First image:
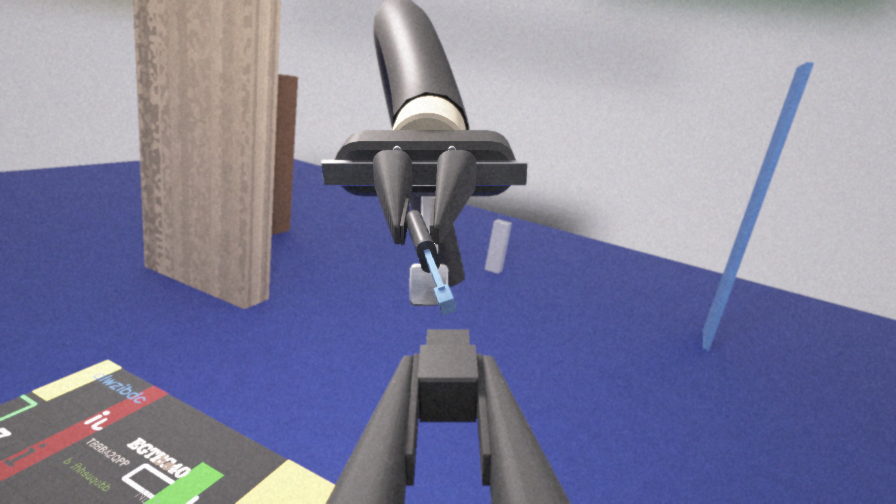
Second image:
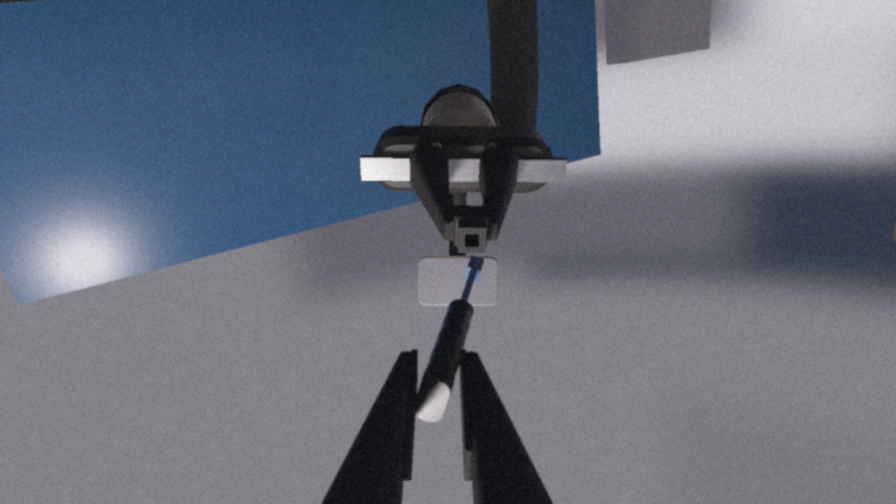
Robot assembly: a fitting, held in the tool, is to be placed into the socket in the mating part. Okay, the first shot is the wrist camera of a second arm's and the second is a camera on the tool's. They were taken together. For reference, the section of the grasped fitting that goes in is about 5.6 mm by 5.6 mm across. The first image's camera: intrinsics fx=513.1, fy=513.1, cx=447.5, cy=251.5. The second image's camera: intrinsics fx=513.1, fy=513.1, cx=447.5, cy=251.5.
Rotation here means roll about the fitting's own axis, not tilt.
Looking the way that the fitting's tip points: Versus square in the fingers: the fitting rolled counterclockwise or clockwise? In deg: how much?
clockwise, 14 degrees
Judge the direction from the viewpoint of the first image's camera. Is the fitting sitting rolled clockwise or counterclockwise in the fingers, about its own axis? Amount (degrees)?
counterclockwise, 14 degrees
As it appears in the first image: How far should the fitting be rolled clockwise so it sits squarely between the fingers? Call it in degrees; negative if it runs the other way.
14
